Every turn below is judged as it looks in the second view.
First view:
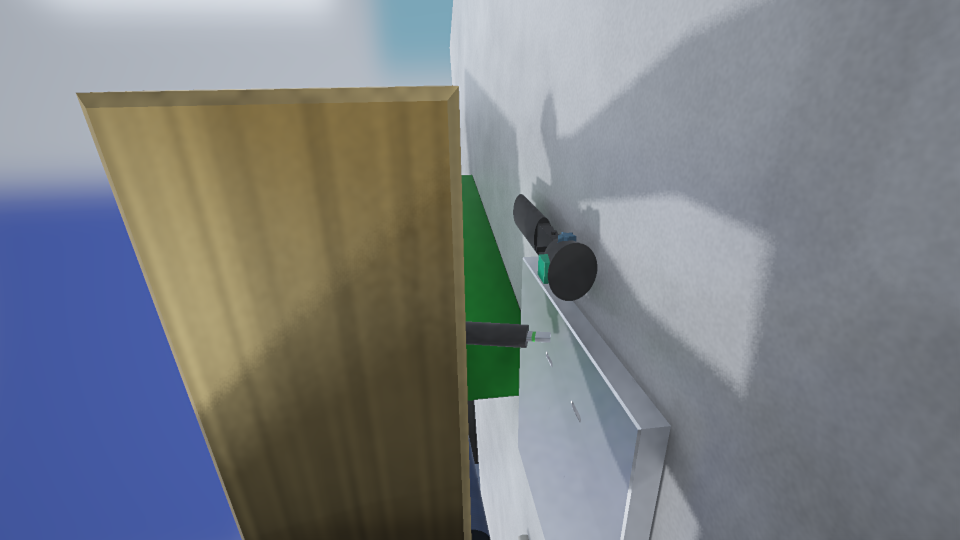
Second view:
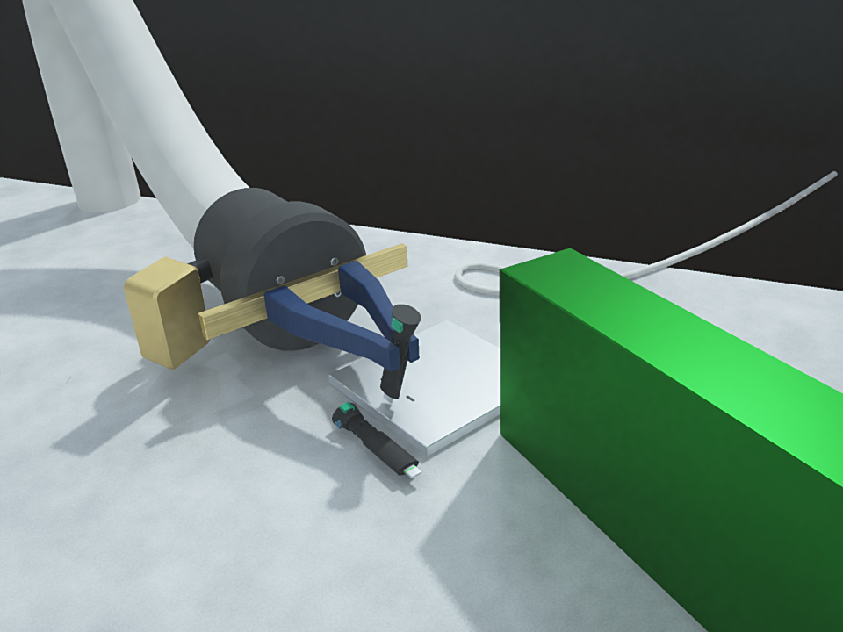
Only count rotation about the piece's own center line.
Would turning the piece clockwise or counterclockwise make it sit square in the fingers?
clockwise
